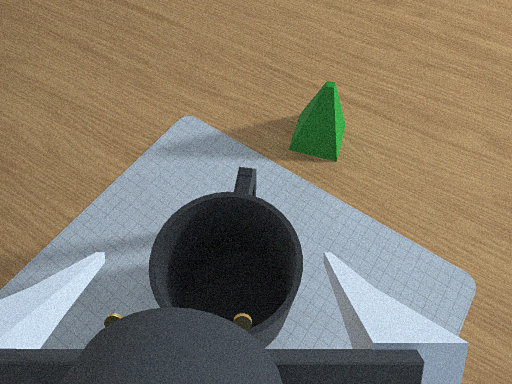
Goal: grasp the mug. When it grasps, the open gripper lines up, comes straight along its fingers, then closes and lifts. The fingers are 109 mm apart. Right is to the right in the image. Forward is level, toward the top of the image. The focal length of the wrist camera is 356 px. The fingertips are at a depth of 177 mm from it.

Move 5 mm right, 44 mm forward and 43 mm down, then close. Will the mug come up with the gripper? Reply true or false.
true

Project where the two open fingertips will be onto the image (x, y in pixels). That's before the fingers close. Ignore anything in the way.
[150, 214] and [313, 215]

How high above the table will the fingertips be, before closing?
75 mm

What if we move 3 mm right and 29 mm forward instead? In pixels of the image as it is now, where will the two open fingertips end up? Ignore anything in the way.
[122, 205] and [324, 205]

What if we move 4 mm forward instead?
[106, 249] and [322, 249]

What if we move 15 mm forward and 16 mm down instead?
[120, 239] and [316, 240]

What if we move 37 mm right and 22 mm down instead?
[186, 269] and [383, 270]

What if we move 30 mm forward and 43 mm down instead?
[139, 233] and [308, 234]

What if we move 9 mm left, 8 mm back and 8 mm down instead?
[89, 277] and [304, 277]

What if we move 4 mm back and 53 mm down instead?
[134, 290] and [309, 291]

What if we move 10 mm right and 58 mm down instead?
[153, 286] and [323, 287]
